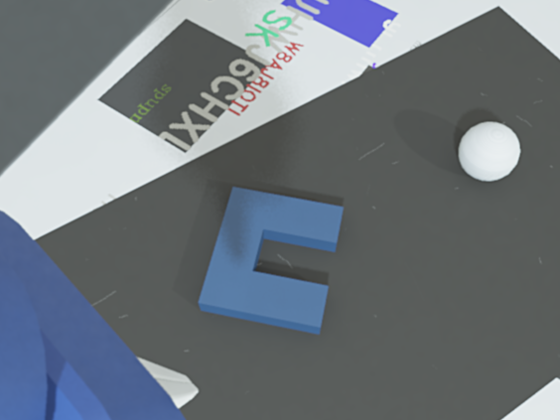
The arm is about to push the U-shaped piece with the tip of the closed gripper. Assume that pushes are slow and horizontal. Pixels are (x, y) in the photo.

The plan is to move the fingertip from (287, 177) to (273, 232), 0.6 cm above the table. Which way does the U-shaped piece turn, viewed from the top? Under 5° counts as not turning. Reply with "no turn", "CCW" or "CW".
no turn
